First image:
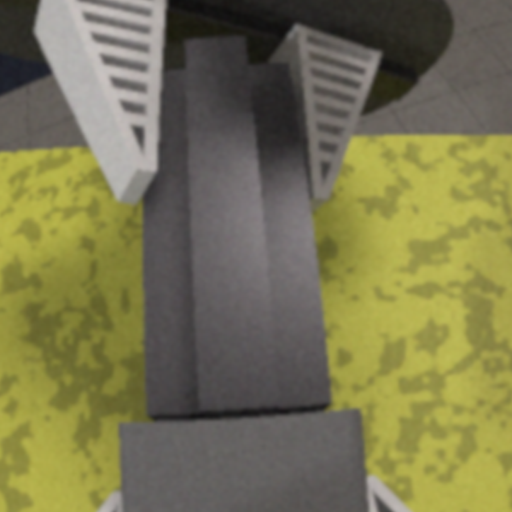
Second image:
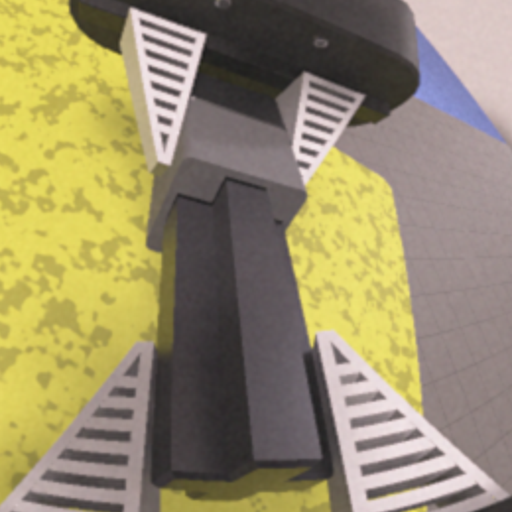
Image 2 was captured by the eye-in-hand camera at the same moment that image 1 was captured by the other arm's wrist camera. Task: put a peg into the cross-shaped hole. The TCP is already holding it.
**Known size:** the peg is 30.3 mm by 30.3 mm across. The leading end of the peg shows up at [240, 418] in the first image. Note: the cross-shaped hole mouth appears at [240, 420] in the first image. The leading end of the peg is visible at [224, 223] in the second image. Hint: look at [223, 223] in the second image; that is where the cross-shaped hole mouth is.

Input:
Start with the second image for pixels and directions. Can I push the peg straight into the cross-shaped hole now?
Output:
Yes. It's lined up and straight, so slide it straight in.
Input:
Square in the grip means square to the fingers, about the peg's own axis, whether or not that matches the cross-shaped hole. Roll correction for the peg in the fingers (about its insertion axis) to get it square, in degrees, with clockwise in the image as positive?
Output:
-25.4°
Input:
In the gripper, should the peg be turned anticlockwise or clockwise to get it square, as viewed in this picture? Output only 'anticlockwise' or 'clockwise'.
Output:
anticlockwise
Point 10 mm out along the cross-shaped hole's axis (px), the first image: [236, 363]
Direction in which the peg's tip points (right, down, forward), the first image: [0.06, 0.91, -0.41]
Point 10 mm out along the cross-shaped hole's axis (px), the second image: [226, 249]
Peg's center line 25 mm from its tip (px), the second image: [230, 297]
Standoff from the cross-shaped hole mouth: 0.000 m
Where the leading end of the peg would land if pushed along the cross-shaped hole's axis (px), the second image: [224, 223]
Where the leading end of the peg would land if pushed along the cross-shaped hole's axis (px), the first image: [240, 420]
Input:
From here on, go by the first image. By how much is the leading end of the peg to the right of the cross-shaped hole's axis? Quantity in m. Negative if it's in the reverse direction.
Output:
0.000
